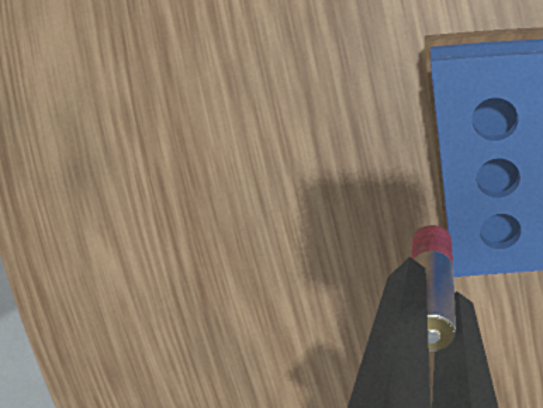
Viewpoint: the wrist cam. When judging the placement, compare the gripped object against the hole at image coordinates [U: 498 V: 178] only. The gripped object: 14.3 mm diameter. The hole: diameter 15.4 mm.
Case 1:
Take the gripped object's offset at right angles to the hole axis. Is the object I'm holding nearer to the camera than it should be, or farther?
It's farther than it should be.
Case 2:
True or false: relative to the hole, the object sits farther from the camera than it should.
True
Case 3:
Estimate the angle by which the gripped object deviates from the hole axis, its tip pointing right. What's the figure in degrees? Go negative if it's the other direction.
0.0
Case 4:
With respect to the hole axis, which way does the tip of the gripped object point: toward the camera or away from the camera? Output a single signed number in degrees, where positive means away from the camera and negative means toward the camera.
0.0
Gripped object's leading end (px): (432, 241)
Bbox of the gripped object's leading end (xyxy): [412, 224, 451, 257]
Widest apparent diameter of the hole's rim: 44 px
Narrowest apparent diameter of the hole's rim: 39 px
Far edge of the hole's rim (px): (499, 197)
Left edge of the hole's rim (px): (476, 180)
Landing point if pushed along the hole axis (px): (432, 235)
